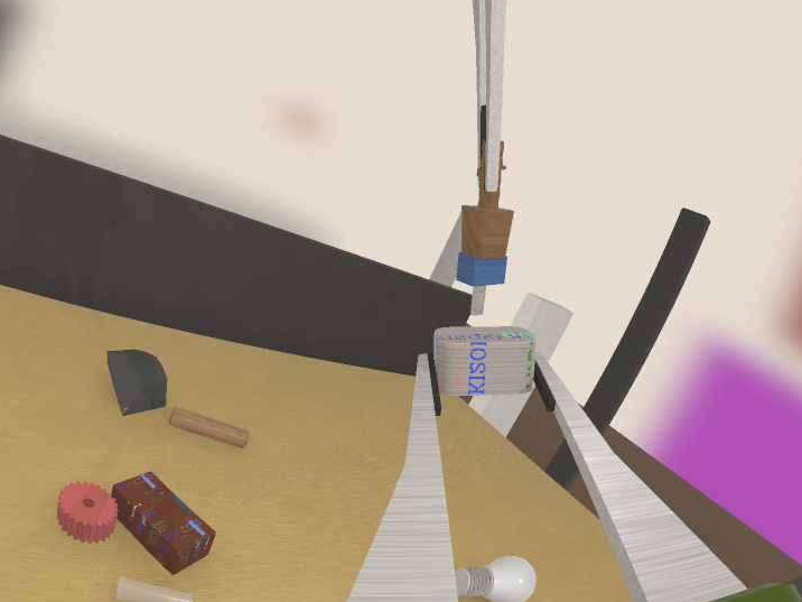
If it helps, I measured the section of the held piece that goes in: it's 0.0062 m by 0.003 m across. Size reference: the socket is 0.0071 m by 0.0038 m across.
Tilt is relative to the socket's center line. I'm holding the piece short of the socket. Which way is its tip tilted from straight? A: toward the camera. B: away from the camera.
B
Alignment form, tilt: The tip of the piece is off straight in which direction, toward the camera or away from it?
The tip is off straight by 4° away from the camera.
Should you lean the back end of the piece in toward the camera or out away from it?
away
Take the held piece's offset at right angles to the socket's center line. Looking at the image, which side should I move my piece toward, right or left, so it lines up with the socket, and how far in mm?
Right, 2.8 mm
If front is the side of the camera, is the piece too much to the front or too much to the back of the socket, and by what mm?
Too much to the back, 27.4 mm.
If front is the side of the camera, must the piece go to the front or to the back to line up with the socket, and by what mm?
To the front, 27.4 mm.
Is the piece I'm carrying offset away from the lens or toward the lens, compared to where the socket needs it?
It's offset away from the lens.
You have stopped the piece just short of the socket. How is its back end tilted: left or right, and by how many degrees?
Right, 5°
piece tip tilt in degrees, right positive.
-5
